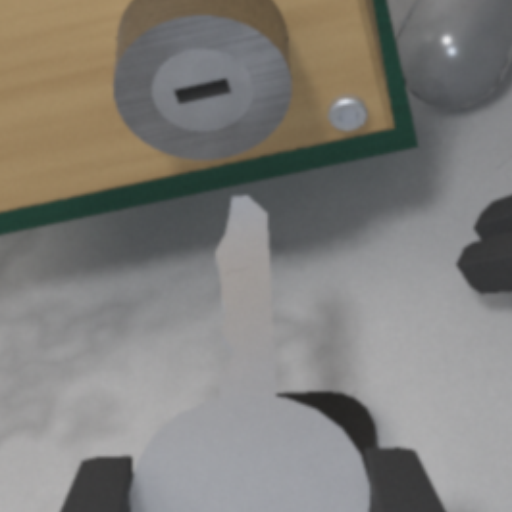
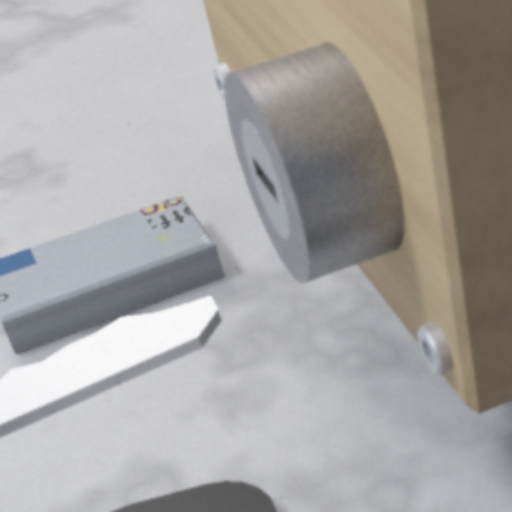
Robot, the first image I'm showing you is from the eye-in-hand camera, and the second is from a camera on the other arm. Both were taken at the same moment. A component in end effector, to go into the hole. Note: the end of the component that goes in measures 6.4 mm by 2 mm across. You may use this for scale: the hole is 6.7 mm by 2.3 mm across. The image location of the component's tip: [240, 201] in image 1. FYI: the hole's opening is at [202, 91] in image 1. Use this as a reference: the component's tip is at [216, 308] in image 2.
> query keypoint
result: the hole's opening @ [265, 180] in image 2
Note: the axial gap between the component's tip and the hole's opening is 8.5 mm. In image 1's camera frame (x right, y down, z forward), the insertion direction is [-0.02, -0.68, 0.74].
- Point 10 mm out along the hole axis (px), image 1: [202, 141]
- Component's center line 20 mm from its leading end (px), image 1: [244, 330]
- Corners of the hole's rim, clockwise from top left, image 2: [252, 155], [274, 185], [279, 205], [257, 175]
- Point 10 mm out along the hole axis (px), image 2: [169, 212]
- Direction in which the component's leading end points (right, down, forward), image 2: [0.88, -0.42, 0.21]
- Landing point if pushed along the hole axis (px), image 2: [293, 280]
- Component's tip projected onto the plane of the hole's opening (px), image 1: [238, 158]
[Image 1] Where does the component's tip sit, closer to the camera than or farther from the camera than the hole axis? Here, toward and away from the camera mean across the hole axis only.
Farther
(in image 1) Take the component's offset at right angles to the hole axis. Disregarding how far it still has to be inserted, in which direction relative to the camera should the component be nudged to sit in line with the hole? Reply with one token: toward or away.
toward
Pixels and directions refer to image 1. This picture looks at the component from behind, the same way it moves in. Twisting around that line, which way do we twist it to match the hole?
Counterclockwise.
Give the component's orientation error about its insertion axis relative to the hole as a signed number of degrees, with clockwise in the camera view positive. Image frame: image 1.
13°
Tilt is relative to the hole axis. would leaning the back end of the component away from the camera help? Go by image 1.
no
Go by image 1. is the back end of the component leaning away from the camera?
yes
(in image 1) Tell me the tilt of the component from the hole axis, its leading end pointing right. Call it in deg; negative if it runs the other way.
0
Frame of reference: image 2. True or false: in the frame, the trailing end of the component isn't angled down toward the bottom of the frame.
False
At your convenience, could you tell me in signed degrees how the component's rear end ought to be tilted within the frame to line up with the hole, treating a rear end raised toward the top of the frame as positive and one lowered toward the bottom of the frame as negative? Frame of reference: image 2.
+4°
